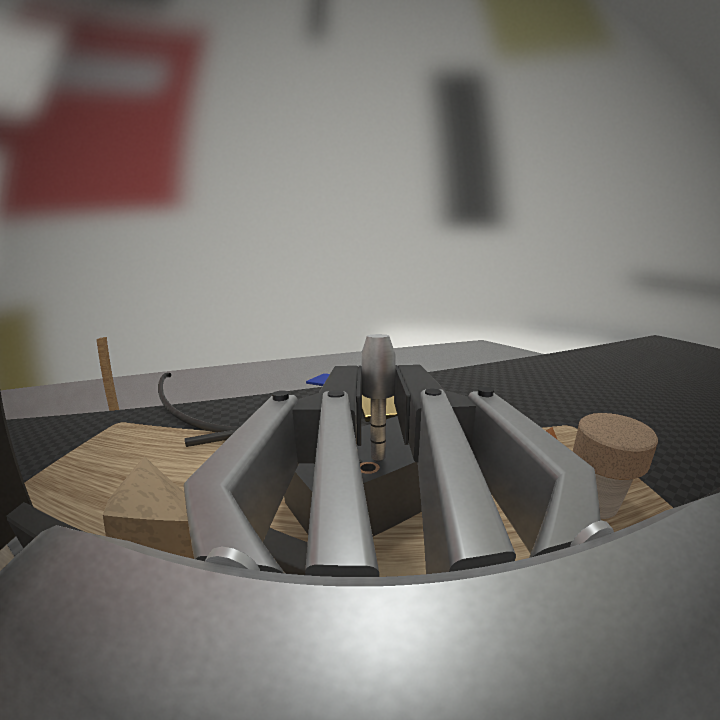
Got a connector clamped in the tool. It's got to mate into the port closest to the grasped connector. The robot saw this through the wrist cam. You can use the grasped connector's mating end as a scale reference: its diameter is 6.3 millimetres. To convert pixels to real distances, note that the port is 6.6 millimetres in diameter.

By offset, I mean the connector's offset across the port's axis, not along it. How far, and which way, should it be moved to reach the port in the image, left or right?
4.2 mm left
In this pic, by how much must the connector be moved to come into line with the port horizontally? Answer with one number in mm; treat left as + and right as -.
+4.2 mm
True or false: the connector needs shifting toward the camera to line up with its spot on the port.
True
